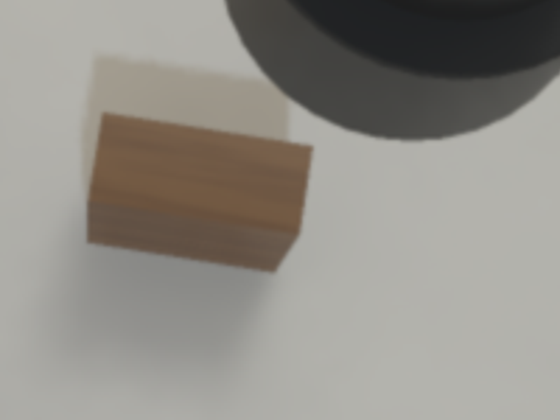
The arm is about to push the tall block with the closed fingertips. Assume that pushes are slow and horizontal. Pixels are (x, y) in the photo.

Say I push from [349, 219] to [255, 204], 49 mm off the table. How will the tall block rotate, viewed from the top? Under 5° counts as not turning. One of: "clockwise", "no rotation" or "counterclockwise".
no rotation
